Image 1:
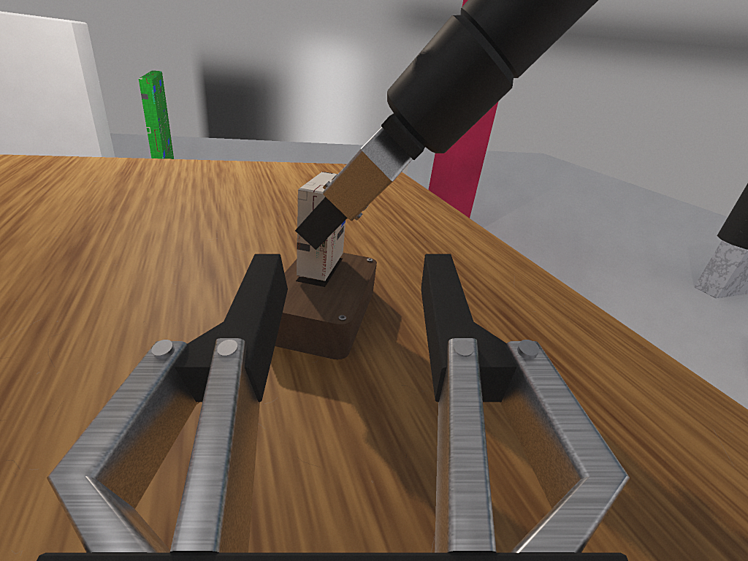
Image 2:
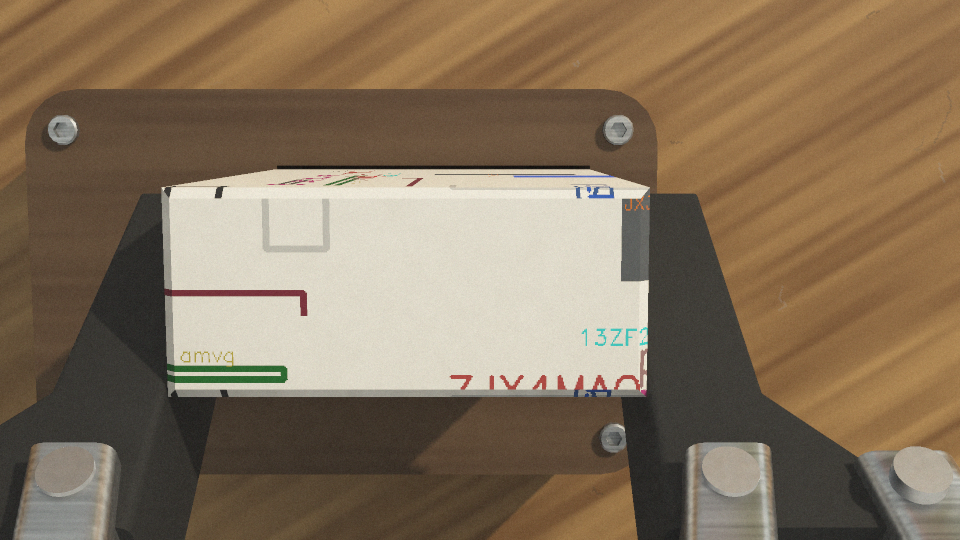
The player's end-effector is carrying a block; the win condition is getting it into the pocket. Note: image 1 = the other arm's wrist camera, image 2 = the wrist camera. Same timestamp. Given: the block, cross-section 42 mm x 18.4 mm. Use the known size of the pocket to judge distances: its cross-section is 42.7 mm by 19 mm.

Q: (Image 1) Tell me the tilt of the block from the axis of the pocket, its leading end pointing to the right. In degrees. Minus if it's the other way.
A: 0

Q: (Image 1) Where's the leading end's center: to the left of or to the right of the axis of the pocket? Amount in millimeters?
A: Right, 0.1 mm

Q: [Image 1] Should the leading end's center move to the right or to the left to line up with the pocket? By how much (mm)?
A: Left, 0.1 mm

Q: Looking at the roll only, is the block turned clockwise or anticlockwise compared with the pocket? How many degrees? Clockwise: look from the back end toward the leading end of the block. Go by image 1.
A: 0°

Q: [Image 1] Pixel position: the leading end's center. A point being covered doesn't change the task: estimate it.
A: x=321, y=264

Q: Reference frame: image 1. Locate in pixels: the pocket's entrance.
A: x=320, y=269

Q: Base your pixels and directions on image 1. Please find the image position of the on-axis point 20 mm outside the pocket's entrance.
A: x=322, y=241

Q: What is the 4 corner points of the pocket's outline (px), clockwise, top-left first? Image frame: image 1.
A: x=317, y=253, x=342, y=258, x=324, y=287, x=295, y=281

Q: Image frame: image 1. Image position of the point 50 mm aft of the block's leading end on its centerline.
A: x=325, y=190

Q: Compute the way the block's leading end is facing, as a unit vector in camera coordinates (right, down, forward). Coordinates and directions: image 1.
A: [-0.11, 0.86, 0.49]

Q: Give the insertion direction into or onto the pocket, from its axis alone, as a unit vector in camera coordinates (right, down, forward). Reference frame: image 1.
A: [-0.11, 0.86, 0.49]

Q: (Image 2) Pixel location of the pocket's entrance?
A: x=433, y=235

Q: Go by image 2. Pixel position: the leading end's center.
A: x=432, y=238

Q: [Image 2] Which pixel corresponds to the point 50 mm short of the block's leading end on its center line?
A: x=409, y=286

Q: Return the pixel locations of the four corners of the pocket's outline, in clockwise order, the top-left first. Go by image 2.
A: x=276, y=165, x=590, y=165, x=588, y=303, x=279, y=303

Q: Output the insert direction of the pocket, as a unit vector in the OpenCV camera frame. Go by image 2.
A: [0.00, -0.12, 0.99]

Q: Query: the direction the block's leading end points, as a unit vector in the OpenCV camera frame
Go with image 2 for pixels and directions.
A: [0.00, -0.12, 0.99]

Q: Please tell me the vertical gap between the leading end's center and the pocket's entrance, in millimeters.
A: 3.4 mm

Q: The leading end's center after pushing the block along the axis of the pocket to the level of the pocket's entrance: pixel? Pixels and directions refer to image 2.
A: x=433, y=236

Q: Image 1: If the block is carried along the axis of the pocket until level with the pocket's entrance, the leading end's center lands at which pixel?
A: x=321, y=269
